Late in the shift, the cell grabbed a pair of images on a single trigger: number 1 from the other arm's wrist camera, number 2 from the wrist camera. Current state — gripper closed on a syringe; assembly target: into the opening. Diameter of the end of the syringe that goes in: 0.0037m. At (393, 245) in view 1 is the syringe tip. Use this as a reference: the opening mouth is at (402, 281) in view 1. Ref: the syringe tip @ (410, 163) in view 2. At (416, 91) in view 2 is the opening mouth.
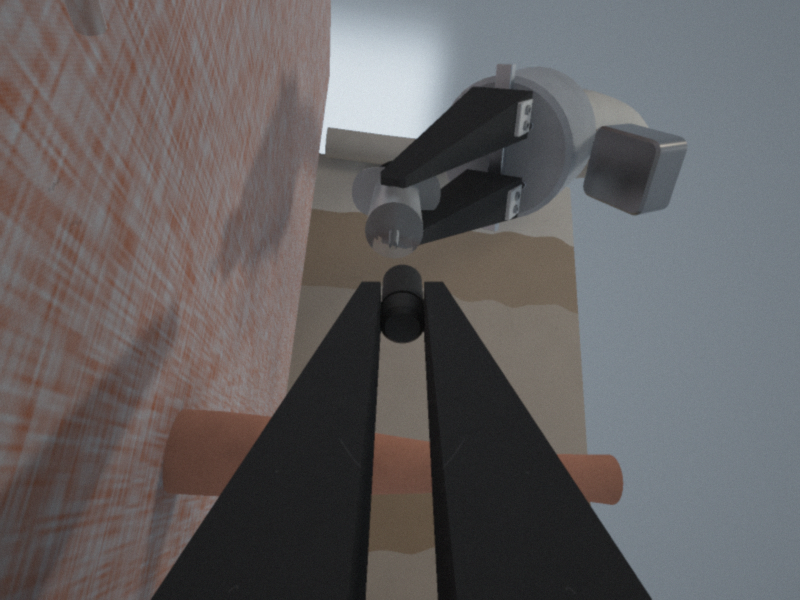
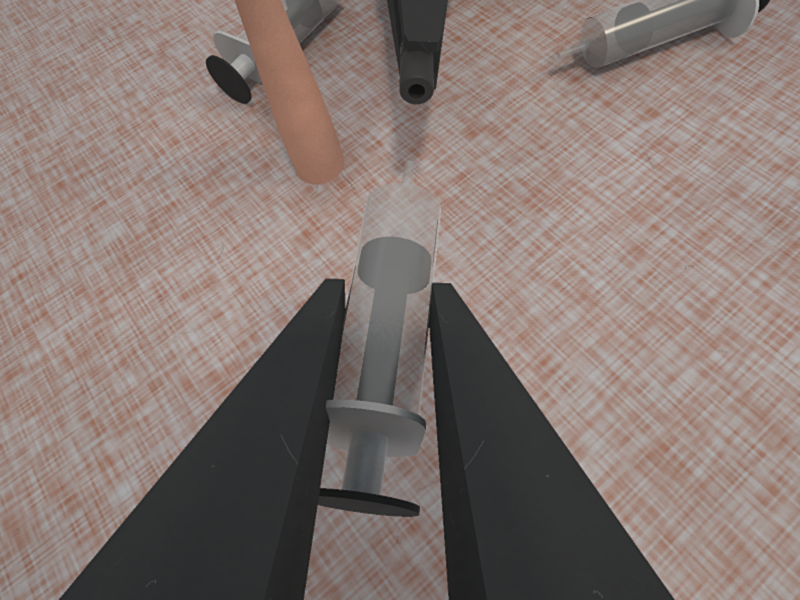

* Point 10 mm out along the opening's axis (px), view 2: (416, 112)
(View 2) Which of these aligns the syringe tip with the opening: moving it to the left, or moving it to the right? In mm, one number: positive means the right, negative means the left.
1.7
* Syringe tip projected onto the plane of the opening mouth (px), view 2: (411, 98)
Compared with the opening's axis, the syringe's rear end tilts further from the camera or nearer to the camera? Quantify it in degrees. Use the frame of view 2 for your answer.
0 deg
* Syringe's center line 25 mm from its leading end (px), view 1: (394, 225)
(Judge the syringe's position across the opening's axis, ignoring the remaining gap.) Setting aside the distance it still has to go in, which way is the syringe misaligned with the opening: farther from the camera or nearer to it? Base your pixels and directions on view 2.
Farther
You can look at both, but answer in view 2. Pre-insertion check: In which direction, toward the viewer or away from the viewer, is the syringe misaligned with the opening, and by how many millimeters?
Away from the viewer, 3.0 mm
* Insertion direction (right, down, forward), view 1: [-0.01, 0.50, -0.86]
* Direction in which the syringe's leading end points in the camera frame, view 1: [-0.01, 0.42, -0.91]
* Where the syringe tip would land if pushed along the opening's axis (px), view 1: (391, 286)
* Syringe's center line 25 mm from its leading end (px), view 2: (400, 230)
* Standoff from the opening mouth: 28.6 mm
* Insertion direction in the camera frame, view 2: [0.02, -0.88, 0.47]
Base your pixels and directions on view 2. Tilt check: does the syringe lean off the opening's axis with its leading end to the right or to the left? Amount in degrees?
Right, 6 deg
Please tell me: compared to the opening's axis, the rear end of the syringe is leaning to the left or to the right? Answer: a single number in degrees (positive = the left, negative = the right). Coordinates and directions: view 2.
6
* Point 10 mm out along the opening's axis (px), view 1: (402, 266)
